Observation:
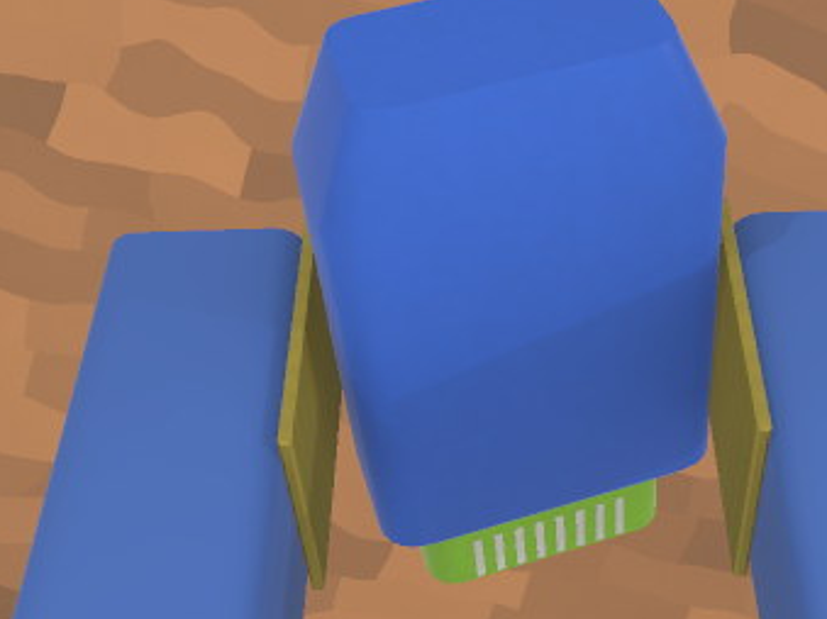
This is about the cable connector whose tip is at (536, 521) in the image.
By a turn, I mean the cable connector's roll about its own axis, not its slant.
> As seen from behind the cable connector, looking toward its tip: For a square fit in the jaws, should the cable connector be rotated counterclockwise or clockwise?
Clockwise

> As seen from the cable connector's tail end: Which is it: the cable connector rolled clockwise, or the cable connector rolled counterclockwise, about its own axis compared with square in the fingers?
Counterclockwise

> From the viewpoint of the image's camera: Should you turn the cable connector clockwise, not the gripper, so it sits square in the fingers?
Yes
